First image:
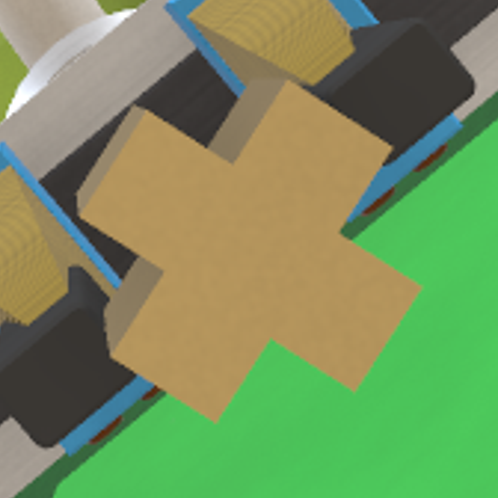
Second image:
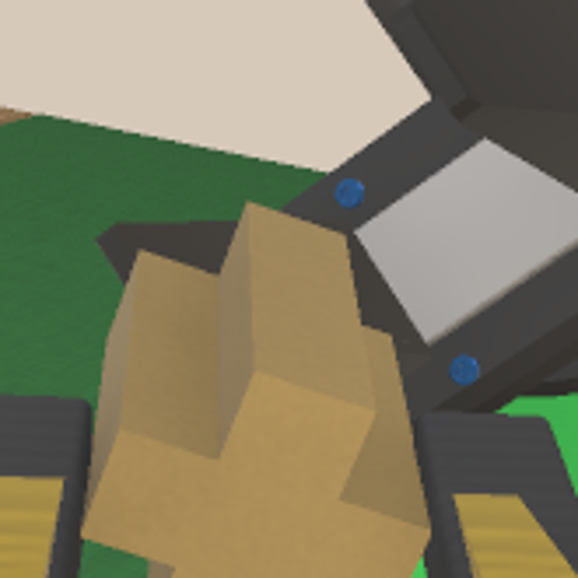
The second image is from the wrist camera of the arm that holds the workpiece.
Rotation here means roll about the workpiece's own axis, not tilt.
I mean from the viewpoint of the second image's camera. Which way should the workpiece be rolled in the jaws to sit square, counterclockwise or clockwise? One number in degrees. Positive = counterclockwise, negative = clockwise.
17.5

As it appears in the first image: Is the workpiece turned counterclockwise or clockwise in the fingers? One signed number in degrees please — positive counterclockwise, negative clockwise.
17.5

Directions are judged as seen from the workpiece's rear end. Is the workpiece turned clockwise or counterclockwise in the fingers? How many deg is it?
clockwise, 17.5°

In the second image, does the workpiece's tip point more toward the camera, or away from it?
away

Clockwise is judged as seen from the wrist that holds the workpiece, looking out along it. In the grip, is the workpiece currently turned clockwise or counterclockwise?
clockwise
